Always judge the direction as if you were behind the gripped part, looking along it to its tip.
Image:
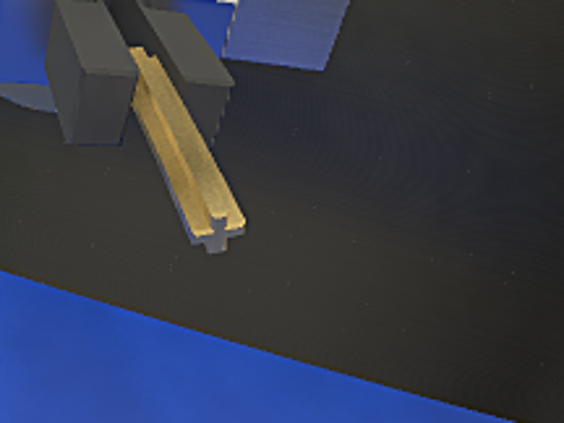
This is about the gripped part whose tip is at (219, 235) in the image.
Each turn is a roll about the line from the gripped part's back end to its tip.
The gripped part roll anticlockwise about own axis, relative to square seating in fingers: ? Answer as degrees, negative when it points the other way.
-17
